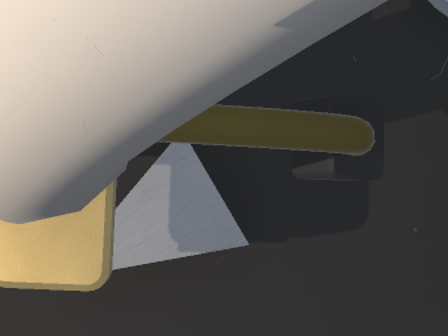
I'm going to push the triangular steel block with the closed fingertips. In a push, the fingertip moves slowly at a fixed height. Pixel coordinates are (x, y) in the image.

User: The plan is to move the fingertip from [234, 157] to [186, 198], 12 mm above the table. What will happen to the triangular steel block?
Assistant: It slides along with almost no turn.
